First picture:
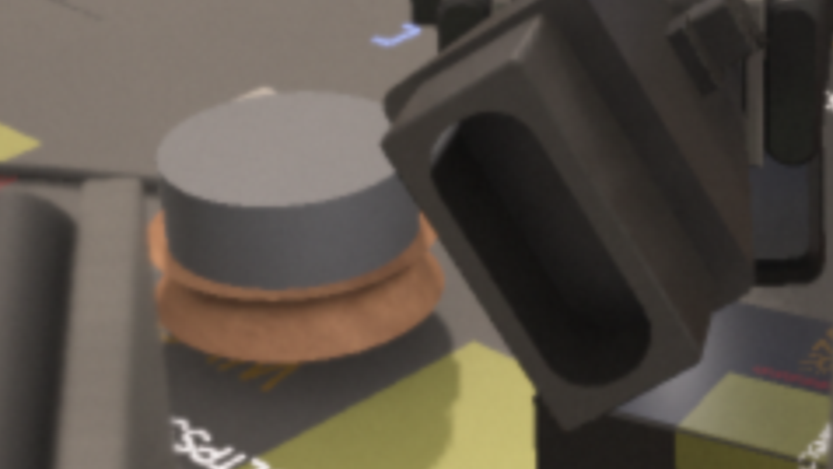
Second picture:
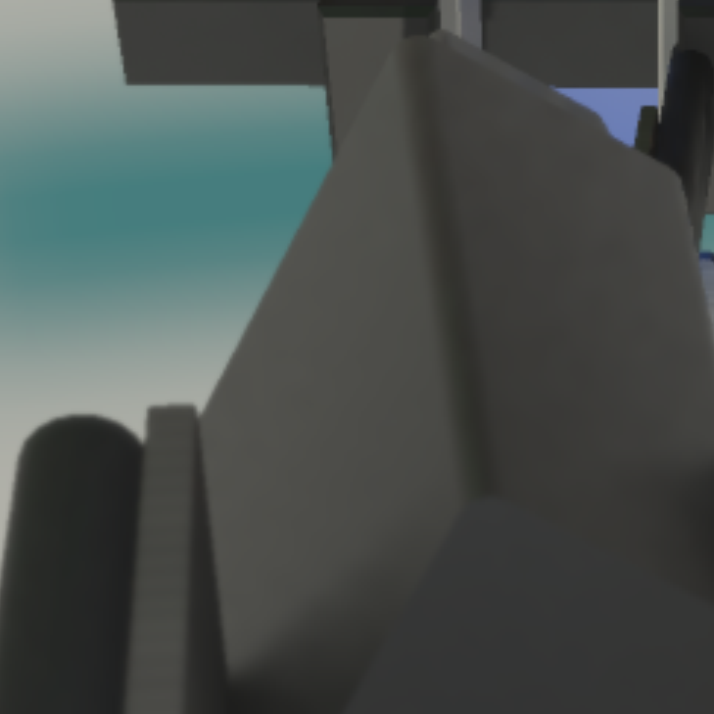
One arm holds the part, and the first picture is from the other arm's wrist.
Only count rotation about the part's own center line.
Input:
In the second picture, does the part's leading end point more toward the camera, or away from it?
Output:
Away

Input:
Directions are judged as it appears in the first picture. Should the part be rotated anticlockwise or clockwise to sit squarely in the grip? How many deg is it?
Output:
Clockwise, 32°

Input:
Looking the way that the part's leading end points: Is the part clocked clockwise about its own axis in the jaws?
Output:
Yes
